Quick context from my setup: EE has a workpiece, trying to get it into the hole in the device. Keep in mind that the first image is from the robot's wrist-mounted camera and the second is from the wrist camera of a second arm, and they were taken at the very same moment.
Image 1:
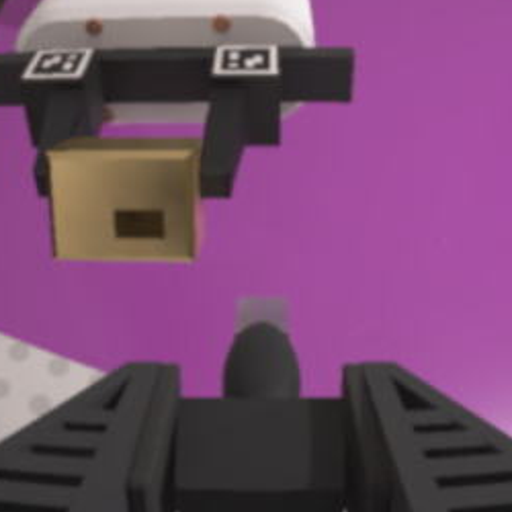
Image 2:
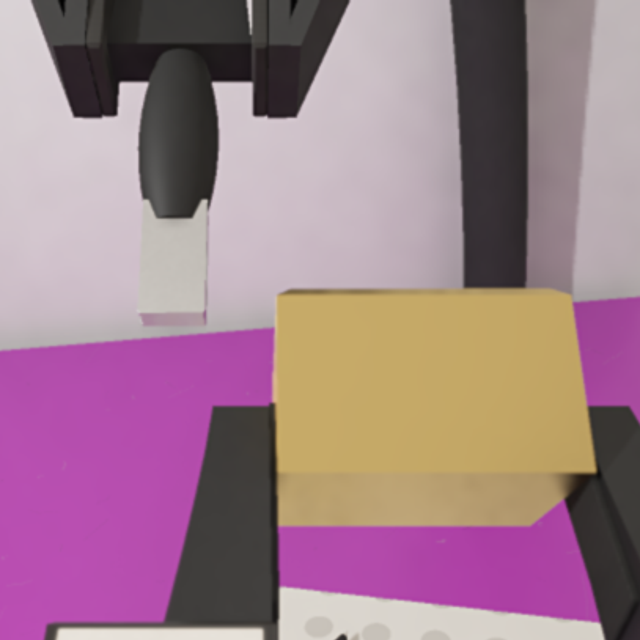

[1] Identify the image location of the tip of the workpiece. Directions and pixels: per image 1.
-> x=262, y=308
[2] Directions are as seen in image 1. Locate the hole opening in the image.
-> x=138, y=224
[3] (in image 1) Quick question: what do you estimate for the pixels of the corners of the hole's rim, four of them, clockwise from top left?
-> x=113, y=209, x=163, y=210, x=164, y=239, x=114, y=238
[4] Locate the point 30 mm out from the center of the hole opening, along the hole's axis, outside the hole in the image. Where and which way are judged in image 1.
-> x=105, y=275
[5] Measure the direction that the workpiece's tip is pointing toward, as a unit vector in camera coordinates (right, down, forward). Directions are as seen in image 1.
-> [0.00, -0.20, 0.98]
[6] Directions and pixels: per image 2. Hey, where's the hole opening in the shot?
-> x=368, y=340
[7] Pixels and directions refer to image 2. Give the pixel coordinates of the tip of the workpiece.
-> x=172, y=319
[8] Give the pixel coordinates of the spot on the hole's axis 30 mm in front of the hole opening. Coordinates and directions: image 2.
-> x=357, y=126
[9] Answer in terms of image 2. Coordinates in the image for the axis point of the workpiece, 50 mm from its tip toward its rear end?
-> x=182, y=22
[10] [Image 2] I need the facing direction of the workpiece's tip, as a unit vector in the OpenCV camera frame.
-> [0.00, 0.93, -0.36]
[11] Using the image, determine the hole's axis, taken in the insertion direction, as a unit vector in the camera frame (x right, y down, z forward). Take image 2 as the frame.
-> [0.00, 0.93, -0.37]
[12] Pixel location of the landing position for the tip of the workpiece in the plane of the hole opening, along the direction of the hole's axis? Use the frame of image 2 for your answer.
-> x=170, y=384
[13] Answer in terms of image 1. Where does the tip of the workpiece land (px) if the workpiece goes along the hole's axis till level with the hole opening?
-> x=262, y=290
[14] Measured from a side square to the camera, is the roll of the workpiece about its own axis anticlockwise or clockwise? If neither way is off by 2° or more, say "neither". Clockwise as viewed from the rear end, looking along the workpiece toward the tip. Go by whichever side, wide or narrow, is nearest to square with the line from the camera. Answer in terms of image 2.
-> Clockwise
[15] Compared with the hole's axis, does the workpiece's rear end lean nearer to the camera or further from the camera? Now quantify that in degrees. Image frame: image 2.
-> 0°
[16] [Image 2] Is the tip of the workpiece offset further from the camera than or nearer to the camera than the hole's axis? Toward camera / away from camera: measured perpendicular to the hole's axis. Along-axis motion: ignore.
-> Further
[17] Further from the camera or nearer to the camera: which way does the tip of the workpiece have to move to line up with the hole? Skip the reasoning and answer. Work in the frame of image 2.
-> Nearer
